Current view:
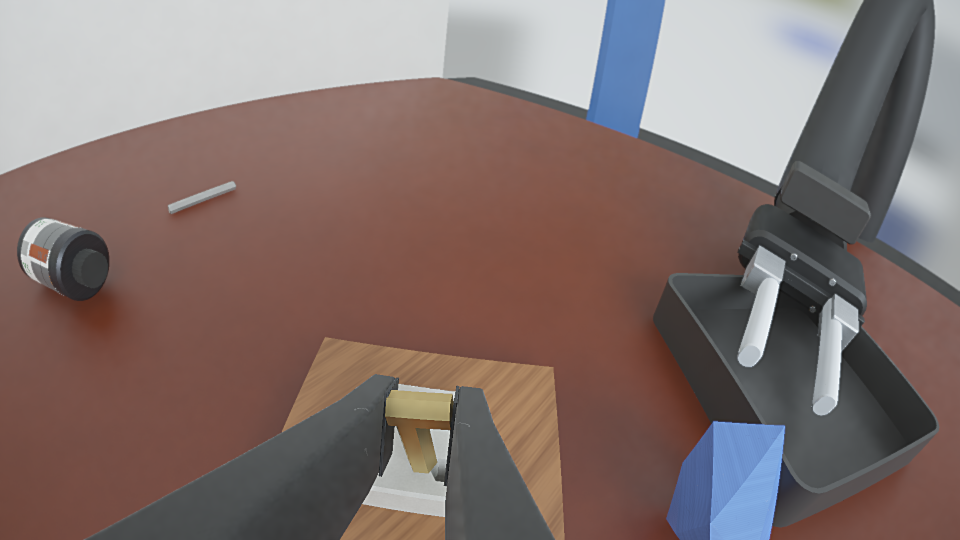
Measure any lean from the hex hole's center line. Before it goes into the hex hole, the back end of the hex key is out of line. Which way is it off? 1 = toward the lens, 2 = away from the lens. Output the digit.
1

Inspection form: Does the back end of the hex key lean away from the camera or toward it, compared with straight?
The back end leans 7° toward the camera.

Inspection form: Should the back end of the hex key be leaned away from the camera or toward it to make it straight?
The back end should be leaned 7° away from the camera.

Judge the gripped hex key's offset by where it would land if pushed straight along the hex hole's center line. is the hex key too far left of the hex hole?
yes

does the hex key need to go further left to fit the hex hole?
no

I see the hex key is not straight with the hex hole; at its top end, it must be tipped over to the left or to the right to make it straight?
It must be tipped to the right.

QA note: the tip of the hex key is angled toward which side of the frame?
Right

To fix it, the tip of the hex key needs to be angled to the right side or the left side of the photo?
It needs to be angled to the left side.
